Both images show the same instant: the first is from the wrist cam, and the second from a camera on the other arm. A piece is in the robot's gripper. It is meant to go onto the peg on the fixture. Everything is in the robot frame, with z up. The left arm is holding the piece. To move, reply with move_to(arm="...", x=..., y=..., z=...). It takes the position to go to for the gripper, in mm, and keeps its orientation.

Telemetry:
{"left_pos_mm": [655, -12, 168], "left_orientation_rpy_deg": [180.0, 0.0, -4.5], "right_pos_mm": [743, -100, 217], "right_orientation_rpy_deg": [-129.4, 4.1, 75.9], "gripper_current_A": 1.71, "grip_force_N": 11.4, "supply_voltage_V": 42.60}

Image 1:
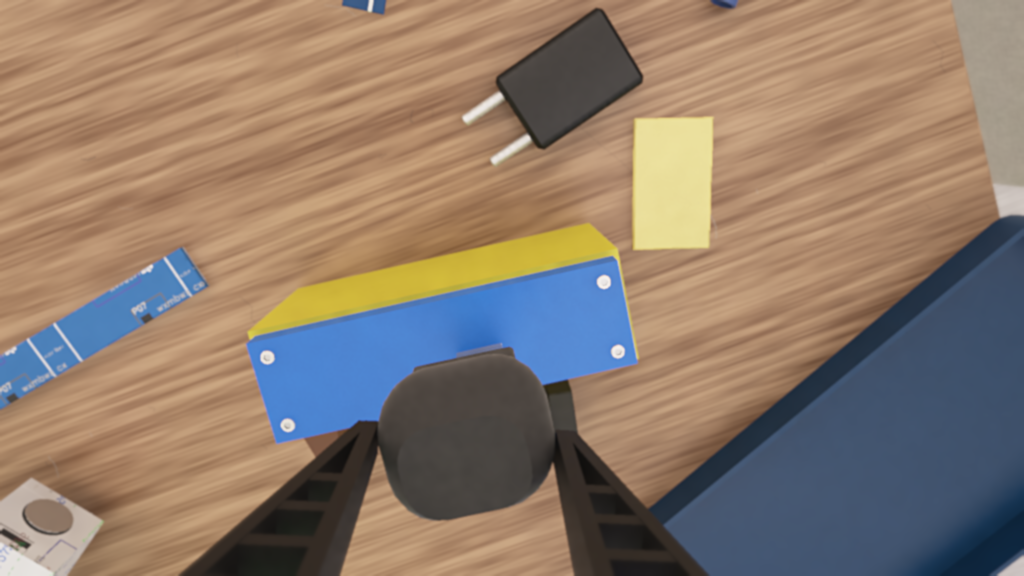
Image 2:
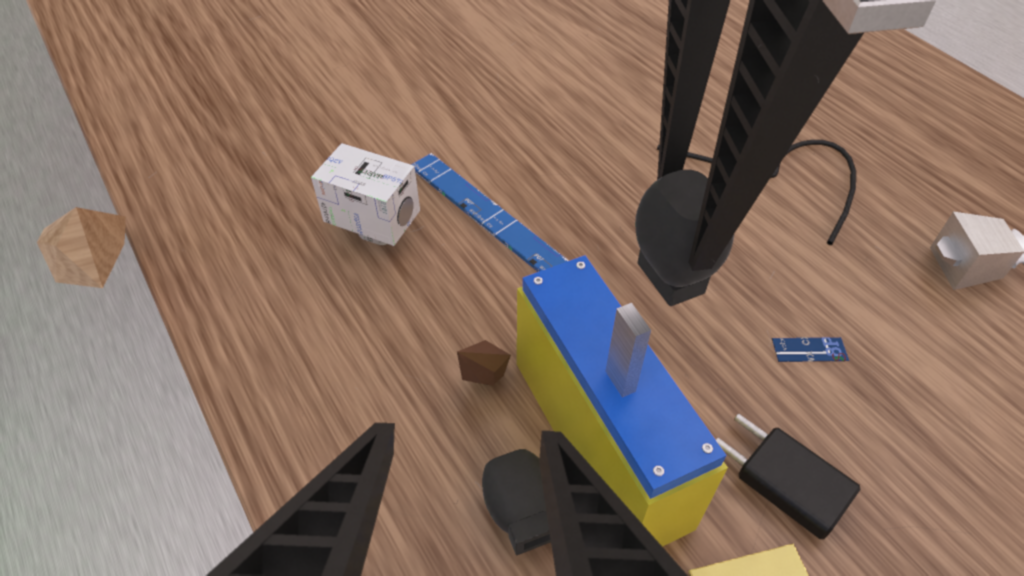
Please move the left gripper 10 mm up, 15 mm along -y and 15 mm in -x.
move_to(arm="left", x=640, y=-27, z=178)

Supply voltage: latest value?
42.60 V
